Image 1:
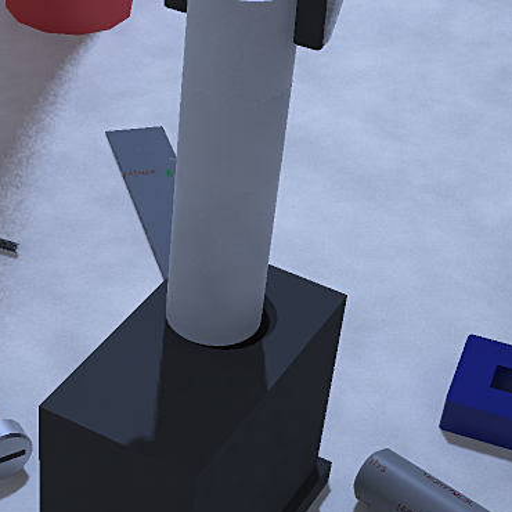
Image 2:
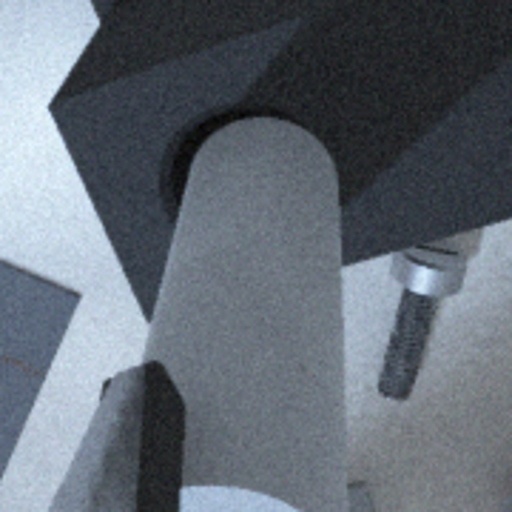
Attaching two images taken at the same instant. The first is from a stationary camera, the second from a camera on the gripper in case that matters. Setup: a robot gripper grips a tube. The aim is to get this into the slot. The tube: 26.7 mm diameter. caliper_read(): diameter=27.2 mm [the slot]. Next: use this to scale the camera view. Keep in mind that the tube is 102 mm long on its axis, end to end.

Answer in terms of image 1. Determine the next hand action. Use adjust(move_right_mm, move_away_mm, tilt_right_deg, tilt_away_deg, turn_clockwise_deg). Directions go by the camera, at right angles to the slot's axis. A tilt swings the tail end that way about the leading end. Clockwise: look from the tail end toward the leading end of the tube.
adjust(2.4, 2.3, 0, 0, 0)
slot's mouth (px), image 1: (222, 313)
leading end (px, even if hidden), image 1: (213, 317)
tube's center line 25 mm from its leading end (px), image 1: (220, 245)
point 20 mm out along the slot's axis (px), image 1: (228, 256)
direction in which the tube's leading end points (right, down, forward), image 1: [-0.05, 0.72, 0.69]
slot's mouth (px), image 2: (245, 184)
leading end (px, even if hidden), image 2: (263, 185)
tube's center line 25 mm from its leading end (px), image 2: (257, 248)
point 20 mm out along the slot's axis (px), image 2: (238, 233)
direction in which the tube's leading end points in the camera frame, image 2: [0.13, -0.55, 0.83]
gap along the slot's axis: 0.2 mm
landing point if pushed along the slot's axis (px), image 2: (263, 185)
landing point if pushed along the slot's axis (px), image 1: (213, 317)
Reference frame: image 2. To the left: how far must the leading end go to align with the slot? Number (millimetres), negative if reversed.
+3.3
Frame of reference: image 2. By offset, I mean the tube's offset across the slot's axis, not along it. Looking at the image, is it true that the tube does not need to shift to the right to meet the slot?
Yes
